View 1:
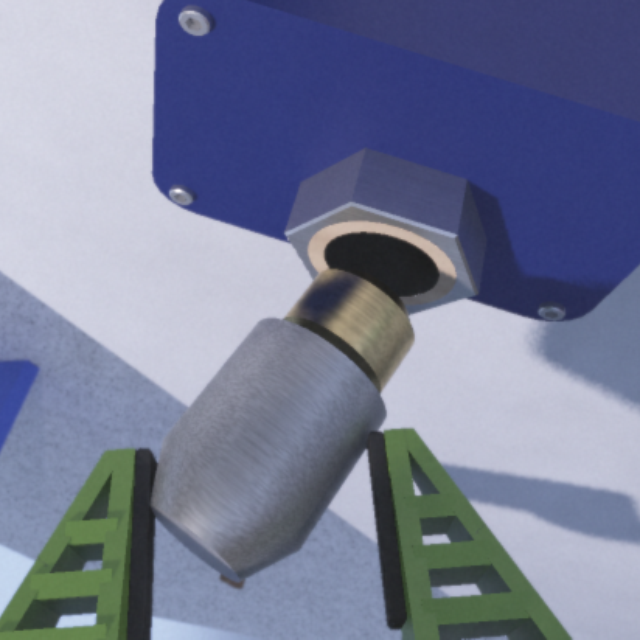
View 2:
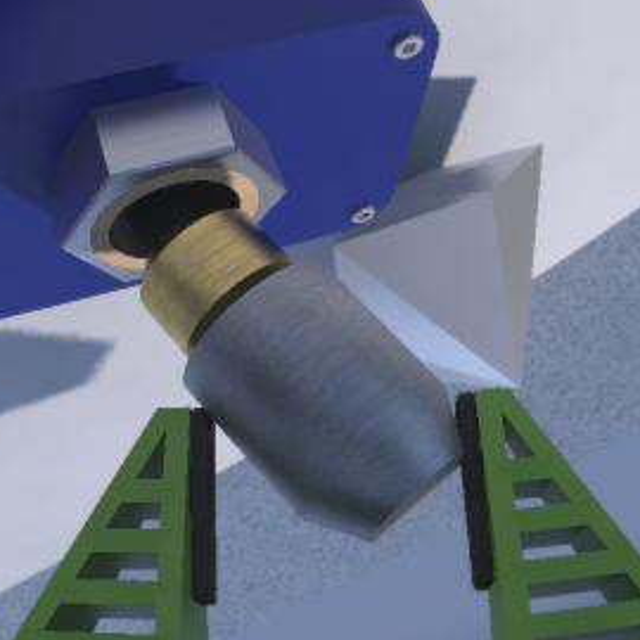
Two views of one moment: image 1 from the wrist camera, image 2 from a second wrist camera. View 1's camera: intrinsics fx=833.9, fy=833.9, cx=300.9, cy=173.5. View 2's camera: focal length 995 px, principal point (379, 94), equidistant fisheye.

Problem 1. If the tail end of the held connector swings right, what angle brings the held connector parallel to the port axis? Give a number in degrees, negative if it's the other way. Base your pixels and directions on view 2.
-20
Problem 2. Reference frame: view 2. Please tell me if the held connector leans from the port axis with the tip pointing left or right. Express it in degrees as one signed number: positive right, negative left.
-20
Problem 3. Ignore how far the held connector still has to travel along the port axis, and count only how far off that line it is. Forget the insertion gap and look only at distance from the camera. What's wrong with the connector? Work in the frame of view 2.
Too close to the camera.
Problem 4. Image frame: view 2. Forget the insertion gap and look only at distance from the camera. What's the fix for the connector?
Move it away from the camera.
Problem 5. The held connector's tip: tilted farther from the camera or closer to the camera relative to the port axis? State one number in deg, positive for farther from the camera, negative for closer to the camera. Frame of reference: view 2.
-1
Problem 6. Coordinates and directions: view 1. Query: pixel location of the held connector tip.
(373, 298)
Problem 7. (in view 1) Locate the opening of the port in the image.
(380, 265)
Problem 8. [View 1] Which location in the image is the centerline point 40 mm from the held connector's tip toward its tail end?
(197, 538)
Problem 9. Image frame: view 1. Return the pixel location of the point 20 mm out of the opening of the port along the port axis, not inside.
(350, 392)
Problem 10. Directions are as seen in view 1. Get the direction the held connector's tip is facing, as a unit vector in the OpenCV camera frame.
[0.57, -0.65, 0.50]
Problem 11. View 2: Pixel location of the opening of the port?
(175, 221)
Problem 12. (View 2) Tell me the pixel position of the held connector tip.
(184, 246)
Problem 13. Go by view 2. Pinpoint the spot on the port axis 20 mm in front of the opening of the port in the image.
(225, 363)
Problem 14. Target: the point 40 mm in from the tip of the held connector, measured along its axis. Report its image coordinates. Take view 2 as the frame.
(413, 493)
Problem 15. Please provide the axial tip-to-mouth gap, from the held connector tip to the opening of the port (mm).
4.7 mm
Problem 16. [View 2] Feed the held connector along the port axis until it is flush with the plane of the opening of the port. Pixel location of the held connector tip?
(173, 214)
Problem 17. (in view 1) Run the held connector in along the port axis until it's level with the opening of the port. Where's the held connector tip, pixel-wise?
(379, 271)
